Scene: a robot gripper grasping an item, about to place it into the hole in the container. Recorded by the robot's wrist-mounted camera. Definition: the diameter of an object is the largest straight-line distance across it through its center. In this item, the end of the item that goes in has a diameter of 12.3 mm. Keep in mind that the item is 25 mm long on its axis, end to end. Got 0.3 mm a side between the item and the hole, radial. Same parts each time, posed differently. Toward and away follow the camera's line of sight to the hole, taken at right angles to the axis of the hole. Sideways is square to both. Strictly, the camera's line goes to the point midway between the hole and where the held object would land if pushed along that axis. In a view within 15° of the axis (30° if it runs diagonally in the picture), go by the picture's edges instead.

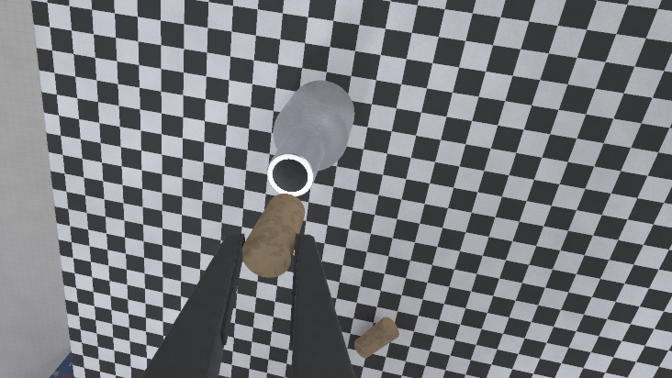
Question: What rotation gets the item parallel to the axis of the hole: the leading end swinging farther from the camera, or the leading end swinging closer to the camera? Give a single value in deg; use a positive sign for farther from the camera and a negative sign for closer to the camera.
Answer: -0.8
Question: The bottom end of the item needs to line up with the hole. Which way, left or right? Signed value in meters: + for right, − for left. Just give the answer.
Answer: -0.0037
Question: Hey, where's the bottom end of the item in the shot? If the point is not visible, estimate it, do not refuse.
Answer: (286, 210)
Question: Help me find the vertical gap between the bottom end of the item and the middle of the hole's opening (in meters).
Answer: 0.0248

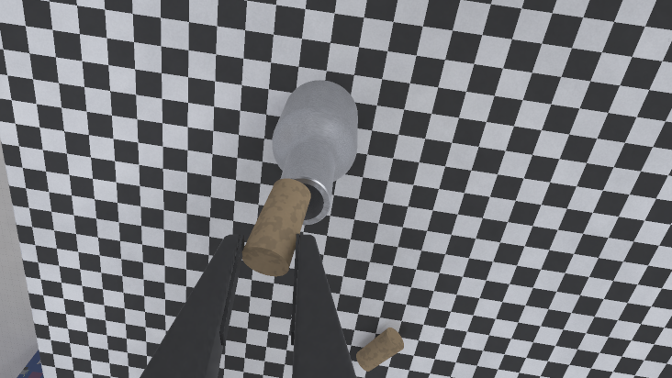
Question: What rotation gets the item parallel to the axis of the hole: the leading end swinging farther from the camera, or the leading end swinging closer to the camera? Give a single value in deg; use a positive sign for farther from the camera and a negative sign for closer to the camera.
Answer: 20.7
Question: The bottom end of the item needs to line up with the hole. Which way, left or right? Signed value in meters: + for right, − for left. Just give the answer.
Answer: 0.0038
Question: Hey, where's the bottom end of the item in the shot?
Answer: (292, 192)
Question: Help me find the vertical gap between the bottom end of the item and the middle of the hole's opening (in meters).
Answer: 0.0023

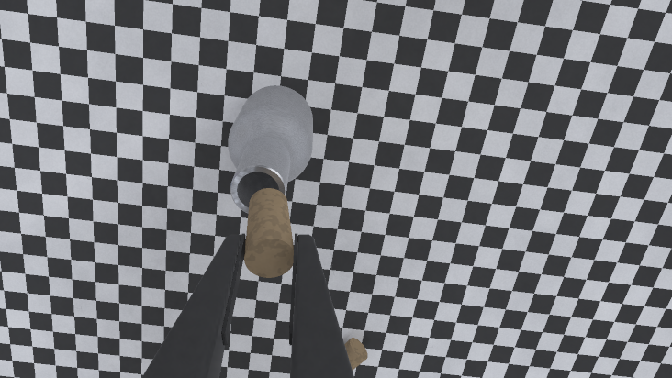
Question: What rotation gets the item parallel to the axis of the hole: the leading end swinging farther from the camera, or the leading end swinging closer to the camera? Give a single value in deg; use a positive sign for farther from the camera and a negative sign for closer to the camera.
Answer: 6.0
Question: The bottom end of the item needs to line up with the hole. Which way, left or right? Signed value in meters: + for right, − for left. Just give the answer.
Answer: -0.0039
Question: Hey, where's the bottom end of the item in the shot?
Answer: (268, 204)
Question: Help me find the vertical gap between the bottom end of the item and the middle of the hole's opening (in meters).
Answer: 0.0027

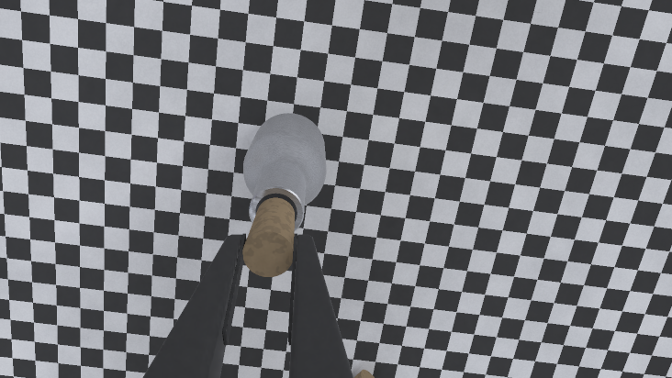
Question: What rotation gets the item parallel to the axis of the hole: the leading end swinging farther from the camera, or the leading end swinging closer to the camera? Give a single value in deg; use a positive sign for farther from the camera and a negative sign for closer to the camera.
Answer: 0.0
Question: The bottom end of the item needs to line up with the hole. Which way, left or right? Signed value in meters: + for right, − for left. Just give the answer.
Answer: 0.0000
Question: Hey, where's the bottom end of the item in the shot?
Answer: (275, 215)
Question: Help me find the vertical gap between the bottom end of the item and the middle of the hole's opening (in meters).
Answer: 0.0020

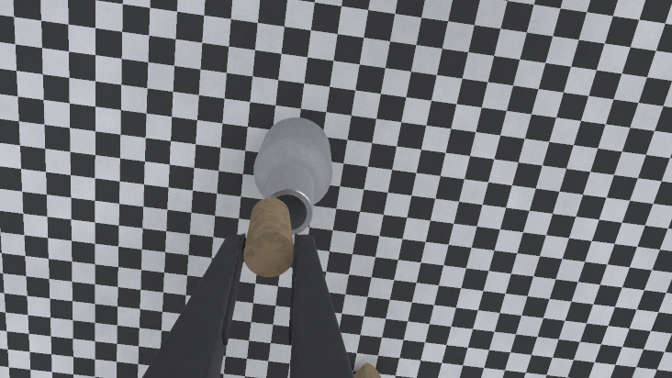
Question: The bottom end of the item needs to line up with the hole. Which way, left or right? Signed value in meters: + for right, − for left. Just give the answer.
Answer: 0.0051
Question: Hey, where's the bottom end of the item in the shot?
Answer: (270, 215)
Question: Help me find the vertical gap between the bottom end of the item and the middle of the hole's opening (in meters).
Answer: 0.0114
